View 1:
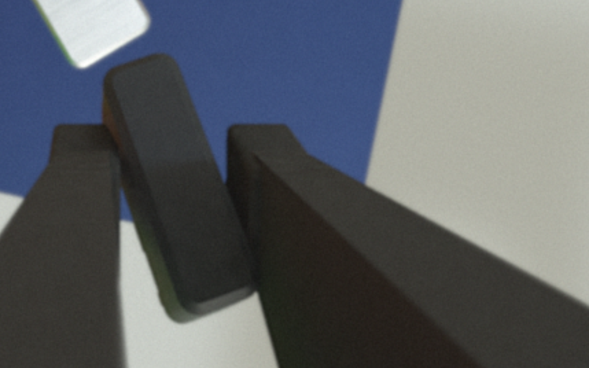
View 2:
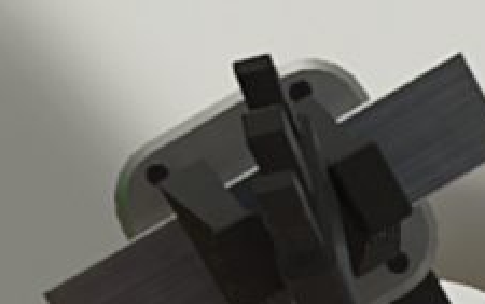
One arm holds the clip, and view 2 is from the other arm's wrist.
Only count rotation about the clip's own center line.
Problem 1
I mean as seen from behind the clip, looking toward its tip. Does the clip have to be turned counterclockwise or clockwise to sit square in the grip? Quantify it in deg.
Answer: 19° clockwise
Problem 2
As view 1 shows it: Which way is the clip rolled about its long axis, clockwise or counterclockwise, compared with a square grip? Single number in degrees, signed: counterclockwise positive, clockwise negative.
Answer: +19
